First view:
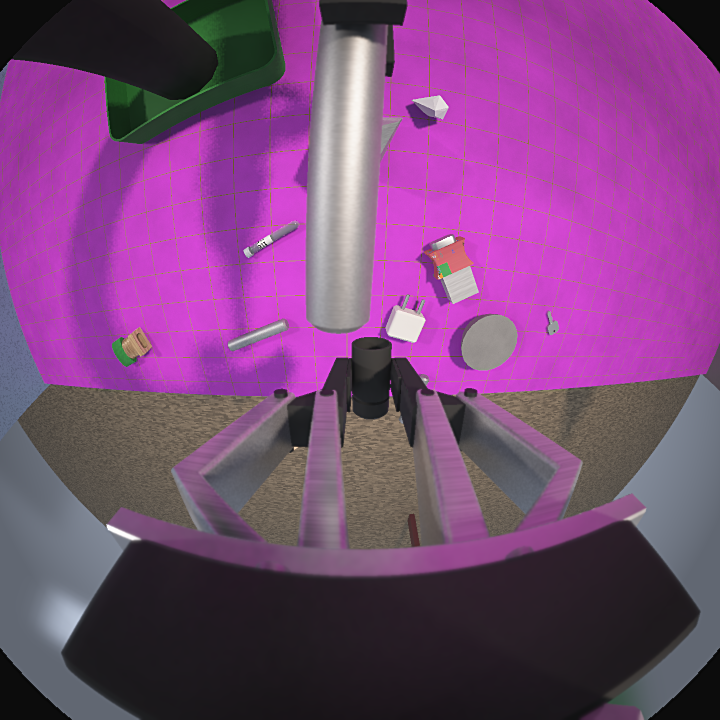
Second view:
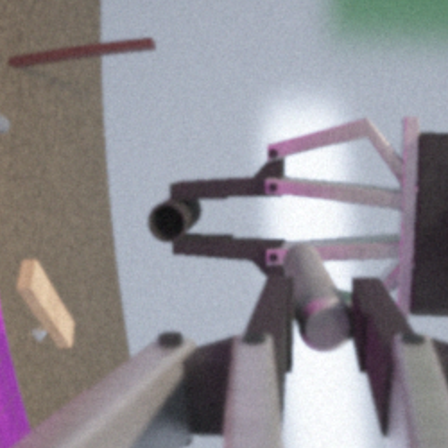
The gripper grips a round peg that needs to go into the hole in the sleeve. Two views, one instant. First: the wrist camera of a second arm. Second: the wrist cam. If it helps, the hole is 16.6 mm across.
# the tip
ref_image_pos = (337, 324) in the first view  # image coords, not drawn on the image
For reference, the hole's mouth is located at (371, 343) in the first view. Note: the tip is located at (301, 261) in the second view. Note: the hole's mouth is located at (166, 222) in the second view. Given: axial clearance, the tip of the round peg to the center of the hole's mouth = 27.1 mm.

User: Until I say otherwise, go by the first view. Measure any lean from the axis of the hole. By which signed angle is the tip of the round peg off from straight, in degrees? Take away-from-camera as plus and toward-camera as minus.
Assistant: +5°
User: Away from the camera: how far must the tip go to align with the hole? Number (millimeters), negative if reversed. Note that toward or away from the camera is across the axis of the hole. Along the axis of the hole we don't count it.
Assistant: 62
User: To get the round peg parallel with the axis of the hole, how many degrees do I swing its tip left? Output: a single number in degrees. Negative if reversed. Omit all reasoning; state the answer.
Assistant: -3
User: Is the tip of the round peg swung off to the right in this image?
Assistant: No.
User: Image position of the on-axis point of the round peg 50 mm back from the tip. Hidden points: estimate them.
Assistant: (347, 108)
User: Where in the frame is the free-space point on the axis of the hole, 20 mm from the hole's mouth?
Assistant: (372, 301)
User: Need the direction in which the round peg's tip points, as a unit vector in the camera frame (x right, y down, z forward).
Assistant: [-0.05, 0.88, 0.47]
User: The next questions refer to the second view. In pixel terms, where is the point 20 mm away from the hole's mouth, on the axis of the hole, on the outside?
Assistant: (154, 231)
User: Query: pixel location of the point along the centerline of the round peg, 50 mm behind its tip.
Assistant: (314, 293)
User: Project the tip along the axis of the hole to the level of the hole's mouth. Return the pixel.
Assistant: (301, 245)
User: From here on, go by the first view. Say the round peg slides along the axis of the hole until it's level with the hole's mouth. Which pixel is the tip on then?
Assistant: (340, 420)
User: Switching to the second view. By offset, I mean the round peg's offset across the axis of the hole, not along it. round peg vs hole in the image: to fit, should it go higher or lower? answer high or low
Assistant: high
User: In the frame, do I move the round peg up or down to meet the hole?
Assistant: up
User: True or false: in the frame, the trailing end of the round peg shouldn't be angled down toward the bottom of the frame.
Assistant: False
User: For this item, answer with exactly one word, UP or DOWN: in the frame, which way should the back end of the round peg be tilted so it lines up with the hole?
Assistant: DOWN
